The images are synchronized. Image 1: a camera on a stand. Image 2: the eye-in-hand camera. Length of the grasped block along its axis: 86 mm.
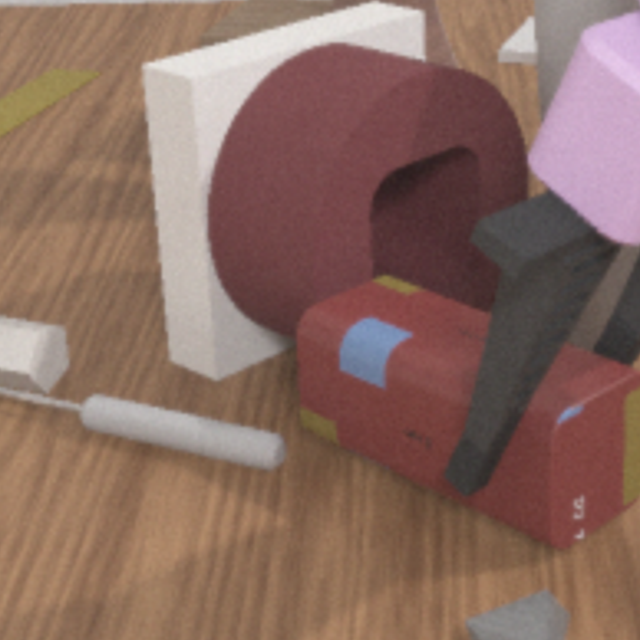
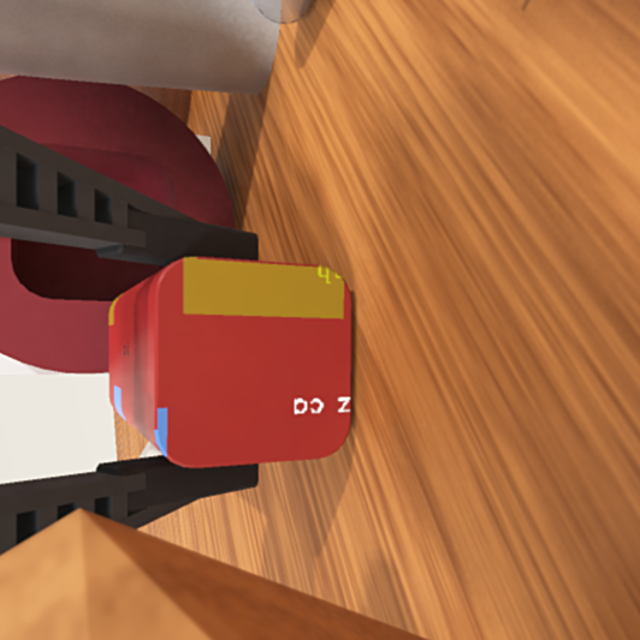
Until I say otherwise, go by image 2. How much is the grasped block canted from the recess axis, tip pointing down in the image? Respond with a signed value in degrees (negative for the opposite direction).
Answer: -1.0
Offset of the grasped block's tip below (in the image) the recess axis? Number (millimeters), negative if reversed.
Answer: 38.5
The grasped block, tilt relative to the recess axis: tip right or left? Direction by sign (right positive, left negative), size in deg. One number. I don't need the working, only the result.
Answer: -0.9
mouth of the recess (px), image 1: (428, 232)
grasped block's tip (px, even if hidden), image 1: (349, 353)
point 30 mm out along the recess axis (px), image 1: (509, 258)
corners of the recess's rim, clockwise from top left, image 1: (368, 179), (479, 137), (482, 281), (375, 331)
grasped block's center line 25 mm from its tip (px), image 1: (416, 381)
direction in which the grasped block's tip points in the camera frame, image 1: [-0.74, -0.24, 0.62]
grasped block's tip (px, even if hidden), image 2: (174, 355)
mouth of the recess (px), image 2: (97, 225)
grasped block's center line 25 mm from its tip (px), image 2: (191, 356)
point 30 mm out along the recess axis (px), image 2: (104, 203)
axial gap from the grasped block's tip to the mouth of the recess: 6.3 mm
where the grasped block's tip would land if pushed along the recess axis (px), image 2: (171, 355)
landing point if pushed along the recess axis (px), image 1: (333, 346)
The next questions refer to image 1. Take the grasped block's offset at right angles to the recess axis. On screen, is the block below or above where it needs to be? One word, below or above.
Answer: below
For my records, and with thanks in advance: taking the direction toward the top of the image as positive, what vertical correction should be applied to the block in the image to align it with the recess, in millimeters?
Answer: +38.3 mm
